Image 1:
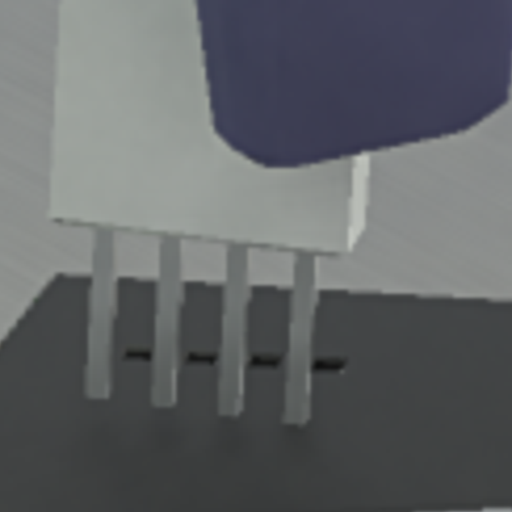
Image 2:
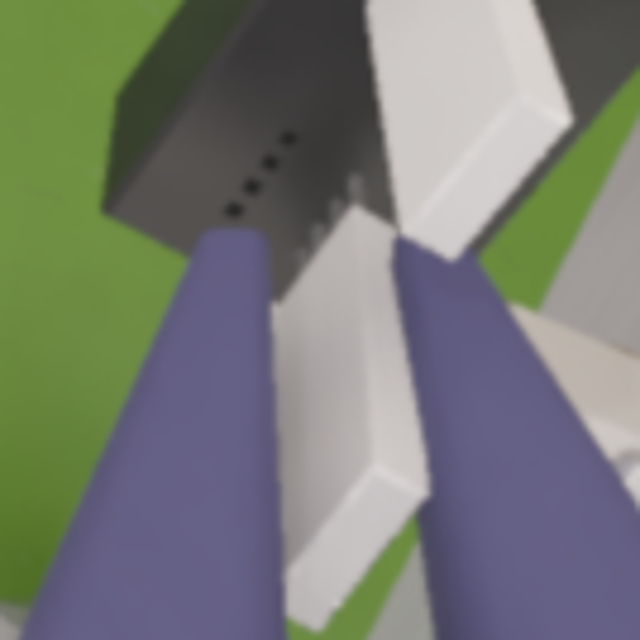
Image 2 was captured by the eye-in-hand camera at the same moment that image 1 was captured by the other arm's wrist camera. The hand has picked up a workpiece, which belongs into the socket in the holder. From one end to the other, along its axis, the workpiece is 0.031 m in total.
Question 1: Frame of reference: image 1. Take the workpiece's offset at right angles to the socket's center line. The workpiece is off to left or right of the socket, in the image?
Left
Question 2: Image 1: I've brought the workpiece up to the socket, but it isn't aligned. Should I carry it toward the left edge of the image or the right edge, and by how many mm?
The right edge, 1.4 mm
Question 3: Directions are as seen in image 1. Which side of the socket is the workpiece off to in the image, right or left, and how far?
Left, 1.4 mm
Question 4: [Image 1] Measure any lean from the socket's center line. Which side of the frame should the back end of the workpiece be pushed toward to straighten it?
Left
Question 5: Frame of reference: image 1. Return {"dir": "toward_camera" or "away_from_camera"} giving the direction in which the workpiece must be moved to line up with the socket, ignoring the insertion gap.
{"dir": "away_from_camera"}
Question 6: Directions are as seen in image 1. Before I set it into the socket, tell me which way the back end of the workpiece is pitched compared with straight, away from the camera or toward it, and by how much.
Away from the camera by 3°
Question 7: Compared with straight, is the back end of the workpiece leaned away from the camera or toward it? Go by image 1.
Away from the camera
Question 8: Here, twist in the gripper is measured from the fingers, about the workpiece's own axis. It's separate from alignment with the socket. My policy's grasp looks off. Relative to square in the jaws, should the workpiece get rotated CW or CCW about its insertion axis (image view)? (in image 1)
CCW
